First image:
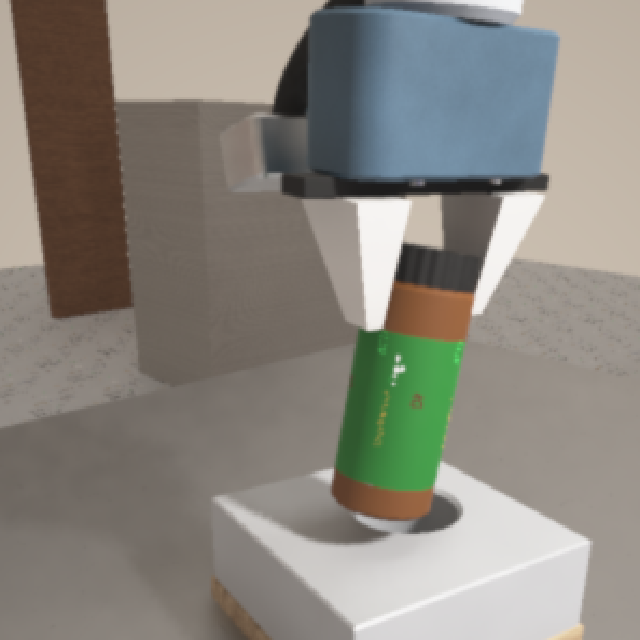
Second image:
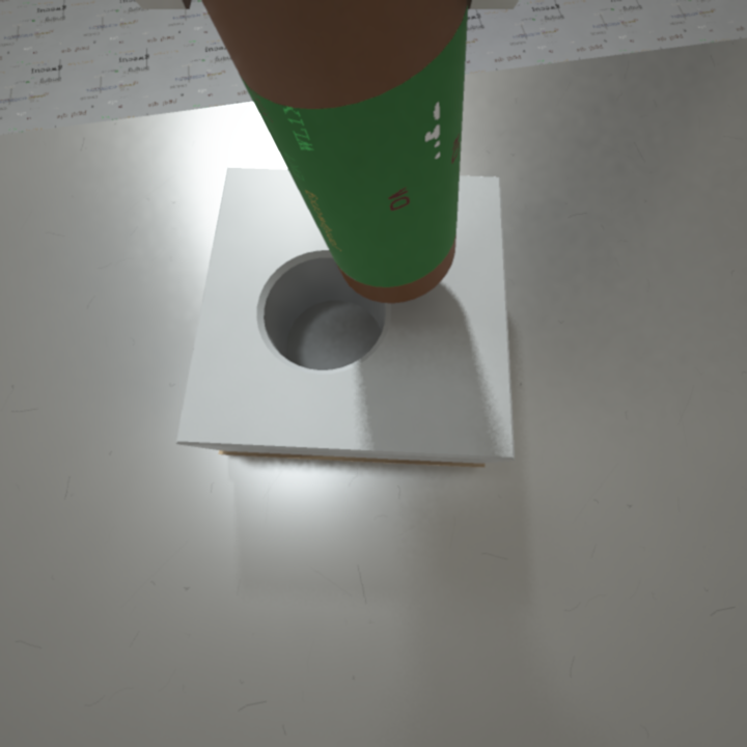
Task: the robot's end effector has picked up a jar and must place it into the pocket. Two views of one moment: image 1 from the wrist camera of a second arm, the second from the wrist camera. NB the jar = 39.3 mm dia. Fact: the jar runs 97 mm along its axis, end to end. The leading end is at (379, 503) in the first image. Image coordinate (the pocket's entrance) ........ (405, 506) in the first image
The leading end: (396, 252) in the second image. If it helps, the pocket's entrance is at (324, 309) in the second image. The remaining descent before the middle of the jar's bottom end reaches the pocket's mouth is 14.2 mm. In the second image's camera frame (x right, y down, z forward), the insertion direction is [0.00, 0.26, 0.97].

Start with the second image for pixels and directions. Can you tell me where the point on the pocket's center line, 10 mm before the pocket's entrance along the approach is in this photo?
(320, 296)

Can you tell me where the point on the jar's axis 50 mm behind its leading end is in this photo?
(366, 115)

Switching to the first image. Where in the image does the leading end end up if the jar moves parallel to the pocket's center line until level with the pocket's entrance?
(378, 535)

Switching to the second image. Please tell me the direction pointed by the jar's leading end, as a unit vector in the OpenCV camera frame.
[0.18, 0.26, 0.95]

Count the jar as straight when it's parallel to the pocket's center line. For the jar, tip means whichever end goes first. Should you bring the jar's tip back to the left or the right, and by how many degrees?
The left, 10°

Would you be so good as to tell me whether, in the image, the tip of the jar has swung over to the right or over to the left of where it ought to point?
It has swung 10° over to the right.

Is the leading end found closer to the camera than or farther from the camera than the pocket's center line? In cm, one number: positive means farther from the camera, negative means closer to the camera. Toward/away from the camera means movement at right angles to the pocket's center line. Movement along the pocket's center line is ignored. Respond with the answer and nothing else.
1.20

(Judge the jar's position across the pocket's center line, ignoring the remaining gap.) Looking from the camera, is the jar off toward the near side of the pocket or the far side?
Far side

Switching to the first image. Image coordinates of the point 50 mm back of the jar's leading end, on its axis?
(403, 377)

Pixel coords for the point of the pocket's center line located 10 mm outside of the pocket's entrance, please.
(406, 484)

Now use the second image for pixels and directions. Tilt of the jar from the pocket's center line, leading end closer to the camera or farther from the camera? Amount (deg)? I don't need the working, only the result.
closer, 1°

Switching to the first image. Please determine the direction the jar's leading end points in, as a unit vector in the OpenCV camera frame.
[-0.17, 0.94, 0.28]

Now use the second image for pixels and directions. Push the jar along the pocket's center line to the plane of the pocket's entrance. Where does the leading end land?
(393, 274)

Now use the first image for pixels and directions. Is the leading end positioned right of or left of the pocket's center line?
left

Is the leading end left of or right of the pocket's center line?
left
